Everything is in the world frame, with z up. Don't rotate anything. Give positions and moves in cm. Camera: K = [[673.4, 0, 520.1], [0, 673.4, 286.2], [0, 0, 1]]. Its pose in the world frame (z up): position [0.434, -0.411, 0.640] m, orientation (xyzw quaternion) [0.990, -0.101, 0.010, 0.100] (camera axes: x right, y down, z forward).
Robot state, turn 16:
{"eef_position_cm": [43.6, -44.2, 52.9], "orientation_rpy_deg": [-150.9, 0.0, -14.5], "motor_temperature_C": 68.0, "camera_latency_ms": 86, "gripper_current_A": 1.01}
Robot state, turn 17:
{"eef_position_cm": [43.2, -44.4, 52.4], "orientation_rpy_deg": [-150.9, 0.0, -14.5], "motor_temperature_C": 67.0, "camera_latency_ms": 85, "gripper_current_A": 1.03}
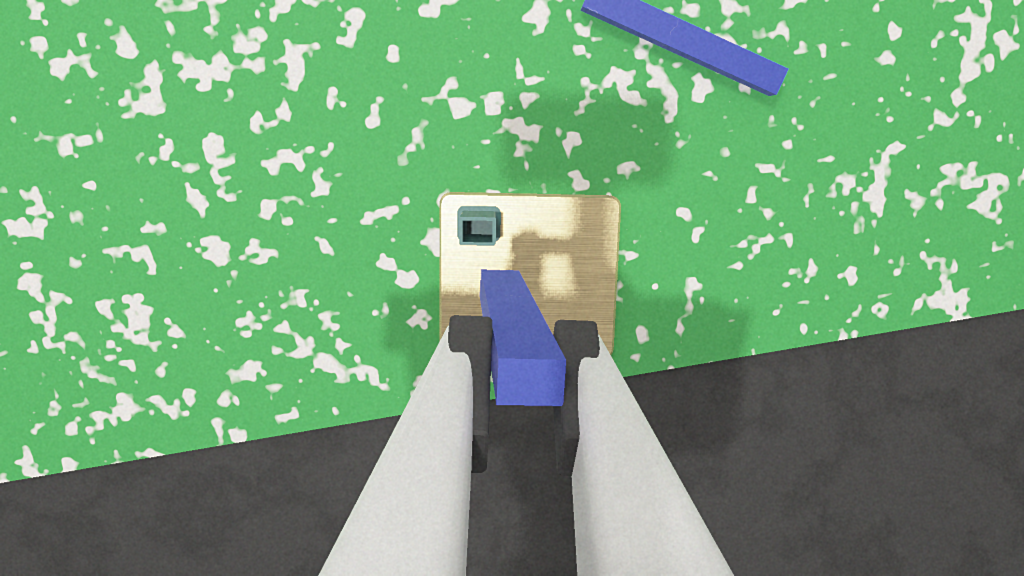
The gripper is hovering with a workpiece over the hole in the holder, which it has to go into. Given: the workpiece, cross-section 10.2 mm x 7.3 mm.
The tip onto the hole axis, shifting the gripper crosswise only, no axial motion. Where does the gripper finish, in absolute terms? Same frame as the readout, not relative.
[42.6, -43.6, 52.4]

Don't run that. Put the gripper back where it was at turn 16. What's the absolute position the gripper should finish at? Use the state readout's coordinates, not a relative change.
[43.6, -44.2, 52.9]

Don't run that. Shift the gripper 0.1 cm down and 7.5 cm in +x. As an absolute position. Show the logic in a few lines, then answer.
Now at [43.2, -44.4, 52.4]
Move by [7.5, 0.0, -0.1]
x: 43.2 + 7.5 = 50.7
y: -44.4 + 0.0 = -44.4
z: 52.4 - 0.1 = 52.3
Answer: [50.7, -44.4, 52.3]
